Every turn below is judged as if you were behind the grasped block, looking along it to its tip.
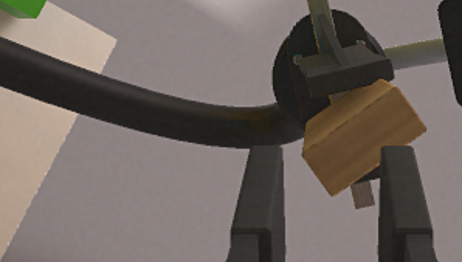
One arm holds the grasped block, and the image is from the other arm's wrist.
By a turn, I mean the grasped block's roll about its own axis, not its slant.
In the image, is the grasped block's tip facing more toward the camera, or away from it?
Toward
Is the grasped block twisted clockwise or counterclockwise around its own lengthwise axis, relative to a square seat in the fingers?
Clockwise
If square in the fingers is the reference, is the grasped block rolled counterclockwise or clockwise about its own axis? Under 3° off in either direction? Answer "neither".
Clockwise
